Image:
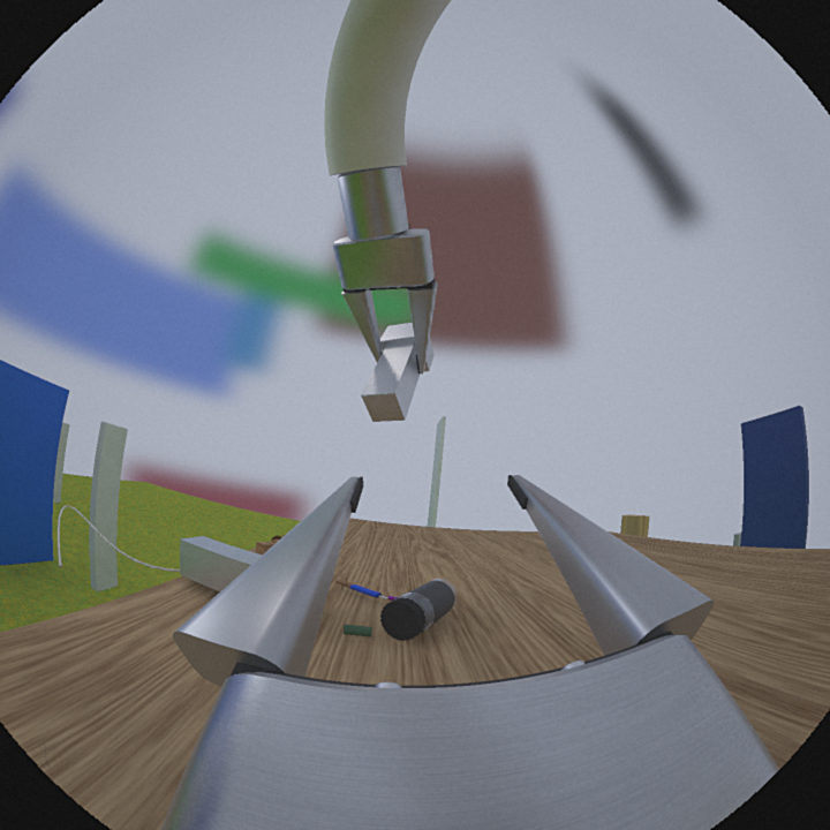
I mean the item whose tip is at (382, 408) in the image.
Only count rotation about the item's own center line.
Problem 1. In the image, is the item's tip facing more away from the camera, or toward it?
Toward
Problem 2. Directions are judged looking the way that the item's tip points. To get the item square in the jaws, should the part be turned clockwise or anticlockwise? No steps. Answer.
Anticlockwise
